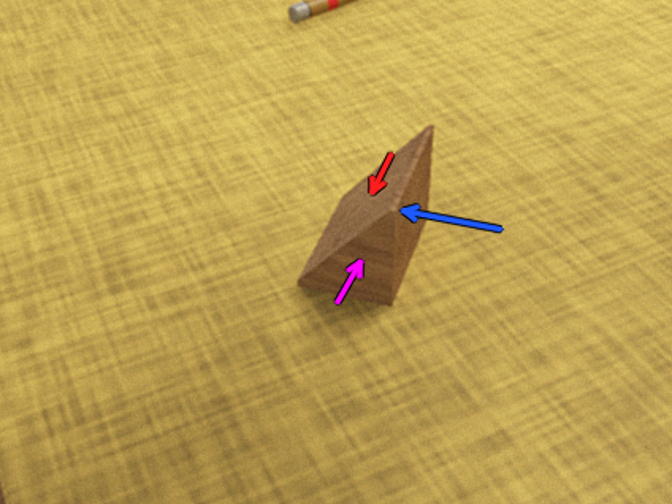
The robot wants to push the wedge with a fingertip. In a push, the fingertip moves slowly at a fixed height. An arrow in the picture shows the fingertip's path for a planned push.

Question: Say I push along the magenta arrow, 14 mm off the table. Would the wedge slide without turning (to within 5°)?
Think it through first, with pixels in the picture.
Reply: The push goes from (337, 302) to (360, 262).
In the picture, it goes mostly up.
The center of mass is at (379, 222). Projected to the push's height, it's at (379, 227).
The push's line passes through the center of mass.
Pushing up, through the center of mass, slides it with almost no turn.
Answer: Yes.
